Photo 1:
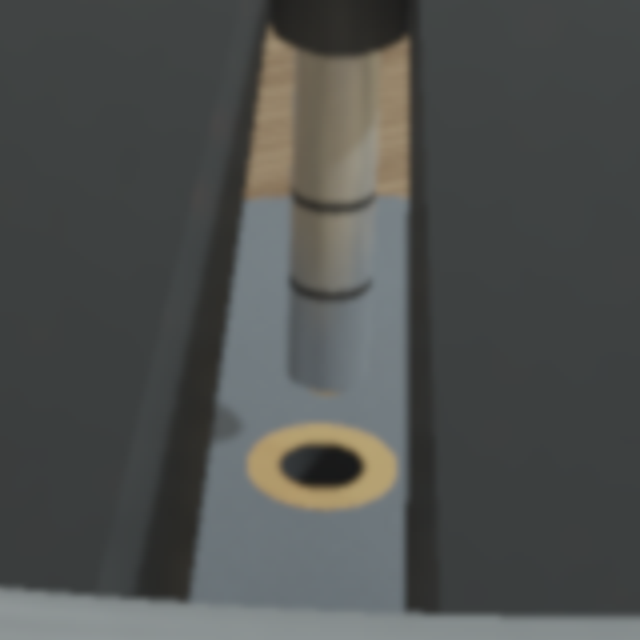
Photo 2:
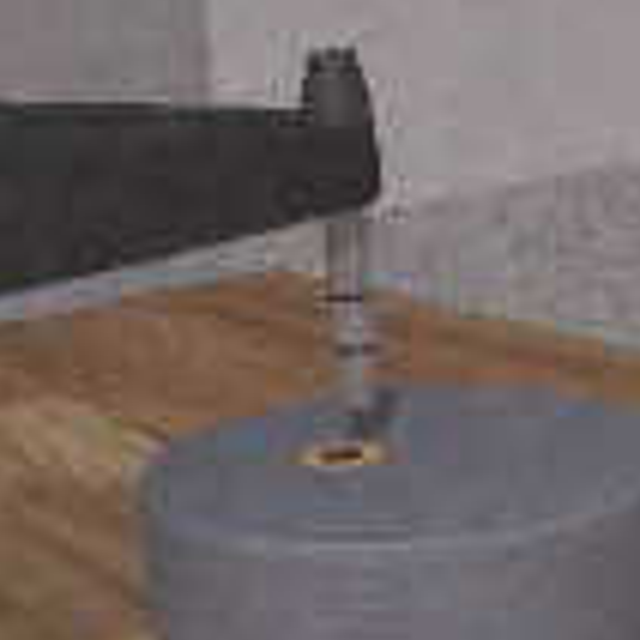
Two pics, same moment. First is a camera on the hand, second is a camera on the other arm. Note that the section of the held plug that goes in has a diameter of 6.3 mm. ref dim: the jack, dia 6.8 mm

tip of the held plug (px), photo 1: (326, 380)
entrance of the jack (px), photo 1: (322, 465)
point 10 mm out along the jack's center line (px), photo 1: (326, 359)
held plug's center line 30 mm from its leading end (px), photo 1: (338, 28)
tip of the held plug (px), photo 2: (359, 411)
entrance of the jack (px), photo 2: (341, 455)
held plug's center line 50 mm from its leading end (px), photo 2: (331, 52)
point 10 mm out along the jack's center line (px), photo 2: (335, 387)
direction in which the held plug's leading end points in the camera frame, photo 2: [0.08, 0.95, 0.29]
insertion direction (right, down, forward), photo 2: [0.08, 0.95, 0.29]
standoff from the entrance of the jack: 6.2 mm
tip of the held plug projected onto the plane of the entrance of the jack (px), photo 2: (362, 452)
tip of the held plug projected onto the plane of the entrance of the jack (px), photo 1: (324, 444)
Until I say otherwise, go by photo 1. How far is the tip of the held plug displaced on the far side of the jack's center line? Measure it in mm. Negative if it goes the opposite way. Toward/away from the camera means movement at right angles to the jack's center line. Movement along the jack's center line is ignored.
3.0
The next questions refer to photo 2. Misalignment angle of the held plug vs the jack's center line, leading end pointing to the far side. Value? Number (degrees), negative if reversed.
0.0
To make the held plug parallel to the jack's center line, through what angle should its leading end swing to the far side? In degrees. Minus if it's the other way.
0.0
